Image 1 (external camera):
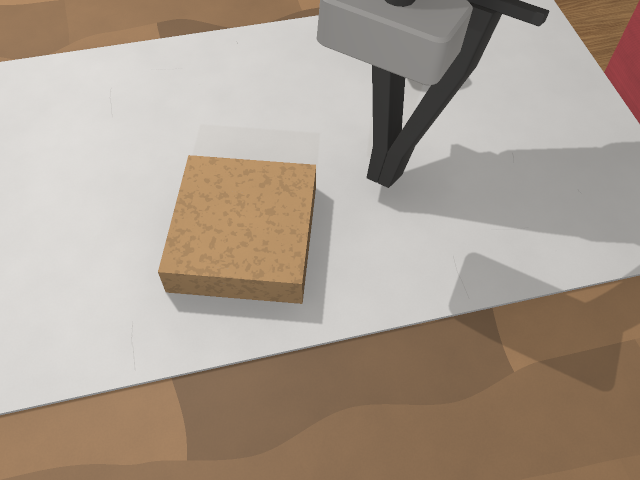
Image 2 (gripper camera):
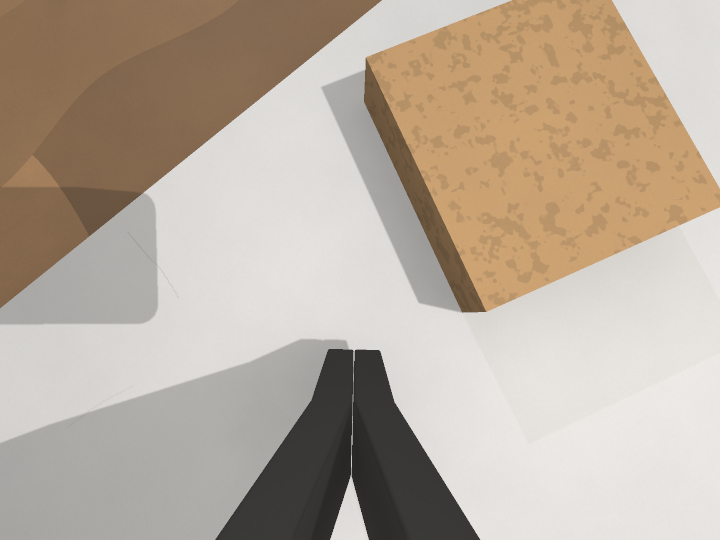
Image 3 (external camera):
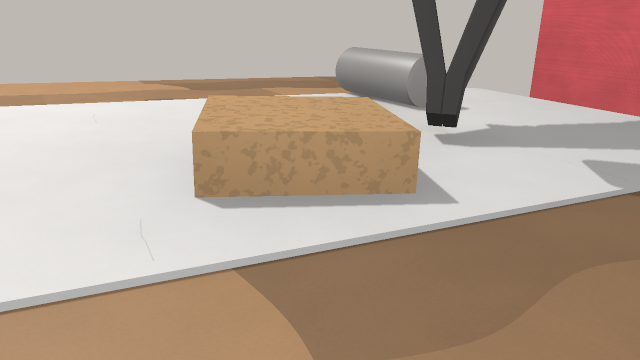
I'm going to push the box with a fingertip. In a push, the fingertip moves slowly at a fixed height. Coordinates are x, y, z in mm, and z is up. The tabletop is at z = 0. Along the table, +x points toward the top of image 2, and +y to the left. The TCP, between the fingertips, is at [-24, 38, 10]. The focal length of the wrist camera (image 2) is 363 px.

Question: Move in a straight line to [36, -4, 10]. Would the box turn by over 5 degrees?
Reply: No

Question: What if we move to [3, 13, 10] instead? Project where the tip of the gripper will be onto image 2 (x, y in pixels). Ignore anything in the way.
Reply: [437, 292]
